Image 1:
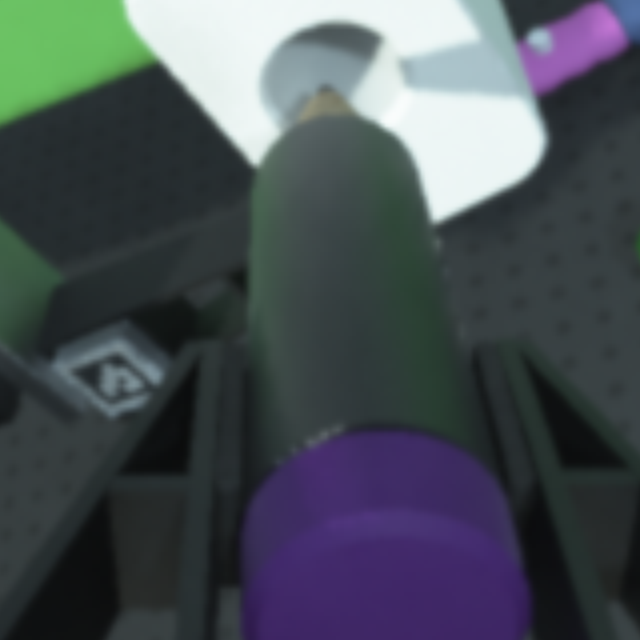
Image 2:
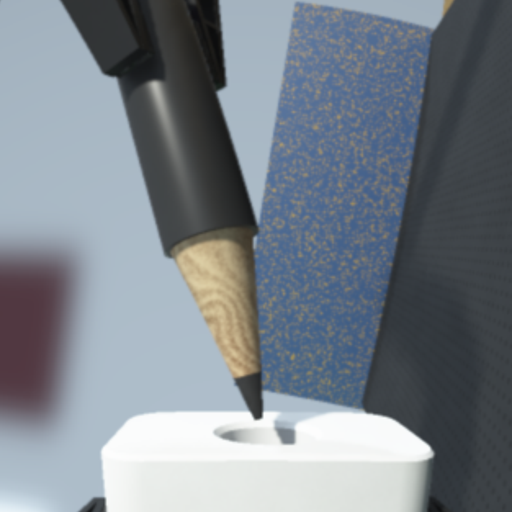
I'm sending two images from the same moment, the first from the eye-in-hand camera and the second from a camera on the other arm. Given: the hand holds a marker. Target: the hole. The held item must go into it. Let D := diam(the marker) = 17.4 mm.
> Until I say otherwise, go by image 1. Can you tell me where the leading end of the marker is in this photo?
[325, 89]
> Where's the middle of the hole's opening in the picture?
[336, 85]
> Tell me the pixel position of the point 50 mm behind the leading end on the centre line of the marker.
[346, 265]
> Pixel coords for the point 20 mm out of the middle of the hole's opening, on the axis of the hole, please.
[350, 181]
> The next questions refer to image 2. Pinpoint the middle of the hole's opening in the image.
[267, 431]
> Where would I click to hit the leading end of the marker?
[259, 419]
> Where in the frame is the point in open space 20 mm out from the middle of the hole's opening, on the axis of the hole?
[268, 320]
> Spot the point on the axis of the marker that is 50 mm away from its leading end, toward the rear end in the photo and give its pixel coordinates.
[188, 162]
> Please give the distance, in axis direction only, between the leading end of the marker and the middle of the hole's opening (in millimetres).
2 mm
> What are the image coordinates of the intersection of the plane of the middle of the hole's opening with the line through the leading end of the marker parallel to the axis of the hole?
[258, 432]
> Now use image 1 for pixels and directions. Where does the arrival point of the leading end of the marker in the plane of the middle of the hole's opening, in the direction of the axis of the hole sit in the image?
[324, 79]
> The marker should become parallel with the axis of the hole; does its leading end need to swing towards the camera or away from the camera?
Towards
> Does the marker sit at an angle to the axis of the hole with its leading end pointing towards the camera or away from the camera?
Away
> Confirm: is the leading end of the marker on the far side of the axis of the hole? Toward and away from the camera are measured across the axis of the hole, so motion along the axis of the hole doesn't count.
No
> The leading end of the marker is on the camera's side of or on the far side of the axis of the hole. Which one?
Camera's side
